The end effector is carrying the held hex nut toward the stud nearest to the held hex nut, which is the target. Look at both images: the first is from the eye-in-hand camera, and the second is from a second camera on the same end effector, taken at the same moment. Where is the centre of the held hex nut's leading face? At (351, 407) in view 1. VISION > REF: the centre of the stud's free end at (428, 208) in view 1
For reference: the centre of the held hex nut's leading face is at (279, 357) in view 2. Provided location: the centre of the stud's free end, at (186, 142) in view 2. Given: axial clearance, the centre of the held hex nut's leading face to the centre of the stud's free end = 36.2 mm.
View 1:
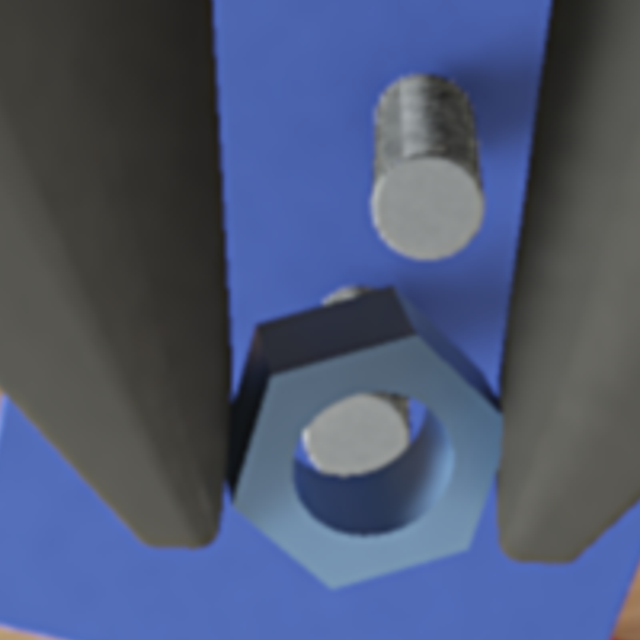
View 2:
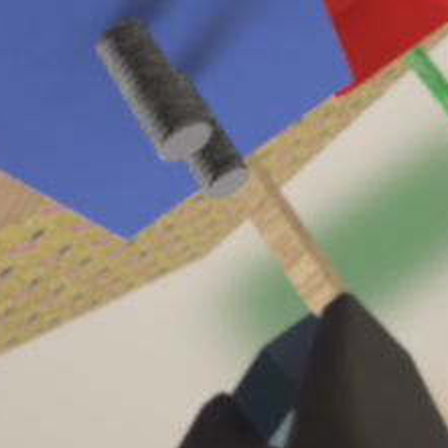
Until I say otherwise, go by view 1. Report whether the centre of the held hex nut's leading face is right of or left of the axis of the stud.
Left
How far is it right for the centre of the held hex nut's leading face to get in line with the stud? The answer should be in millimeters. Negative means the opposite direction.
5.7
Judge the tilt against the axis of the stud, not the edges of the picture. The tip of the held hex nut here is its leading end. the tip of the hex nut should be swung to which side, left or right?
right
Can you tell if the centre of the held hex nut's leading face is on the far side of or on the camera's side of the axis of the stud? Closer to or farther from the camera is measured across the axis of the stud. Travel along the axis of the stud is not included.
Far side
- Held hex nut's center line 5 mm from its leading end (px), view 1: (363, 440)
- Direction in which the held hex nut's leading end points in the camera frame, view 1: [-0.18, -0.43, 0.89]
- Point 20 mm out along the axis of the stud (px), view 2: (247, 241)
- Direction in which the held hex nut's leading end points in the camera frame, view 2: [-0.65, -0.57, 0.51]
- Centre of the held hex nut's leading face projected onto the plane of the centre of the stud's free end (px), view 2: (165, 166)
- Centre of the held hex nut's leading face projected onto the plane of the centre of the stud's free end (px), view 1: (361, 219)
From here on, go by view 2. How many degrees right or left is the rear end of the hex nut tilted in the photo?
10° right.
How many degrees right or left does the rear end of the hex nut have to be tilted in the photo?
10° left.
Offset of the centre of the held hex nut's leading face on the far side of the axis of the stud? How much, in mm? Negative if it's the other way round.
3.2
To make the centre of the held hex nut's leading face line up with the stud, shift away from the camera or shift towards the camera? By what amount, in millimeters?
Towards, 3.2 mm
